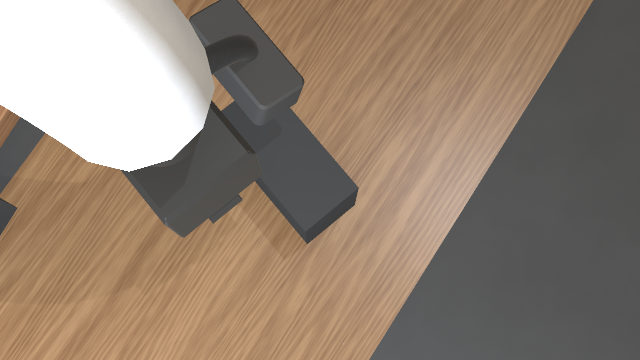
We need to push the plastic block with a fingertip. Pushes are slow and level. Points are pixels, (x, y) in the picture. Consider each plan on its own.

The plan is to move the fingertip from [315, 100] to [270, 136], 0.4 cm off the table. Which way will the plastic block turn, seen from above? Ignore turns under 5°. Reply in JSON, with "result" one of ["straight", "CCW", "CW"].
{"result": "CCW"}

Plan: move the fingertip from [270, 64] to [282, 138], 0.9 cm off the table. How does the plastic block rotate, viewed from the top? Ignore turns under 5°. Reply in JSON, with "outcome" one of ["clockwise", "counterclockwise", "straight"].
{"outcome": "counterclockwise"}

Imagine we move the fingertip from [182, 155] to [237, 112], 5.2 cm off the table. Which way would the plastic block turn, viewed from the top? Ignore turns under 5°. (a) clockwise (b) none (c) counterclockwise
a

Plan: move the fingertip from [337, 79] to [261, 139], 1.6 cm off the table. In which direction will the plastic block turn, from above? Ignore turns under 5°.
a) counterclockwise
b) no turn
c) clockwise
a
